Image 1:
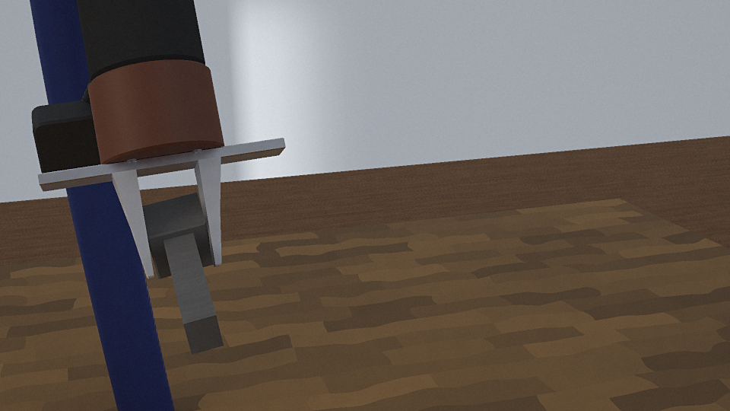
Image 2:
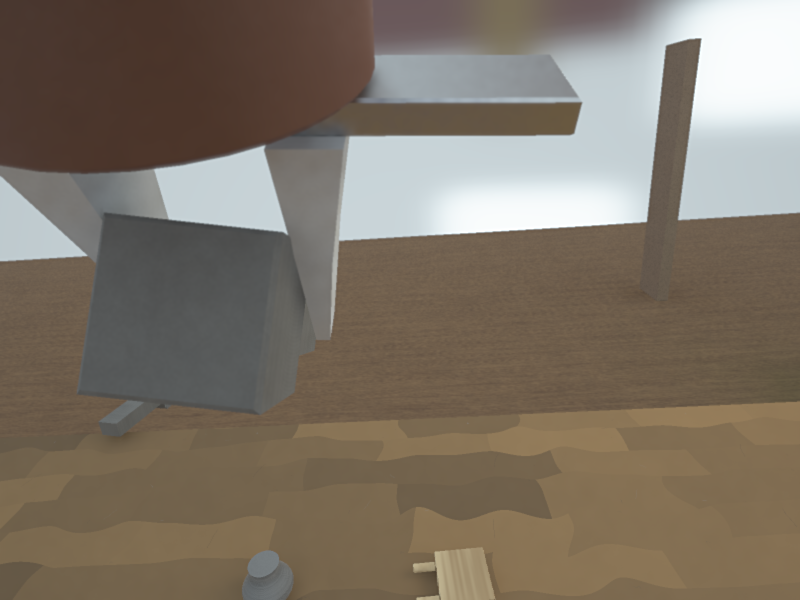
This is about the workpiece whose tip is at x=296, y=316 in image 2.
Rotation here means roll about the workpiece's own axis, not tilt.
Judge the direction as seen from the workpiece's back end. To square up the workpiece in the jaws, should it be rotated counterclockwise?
yes

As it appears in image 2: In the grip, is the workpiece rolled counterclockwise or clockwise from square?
clockwise
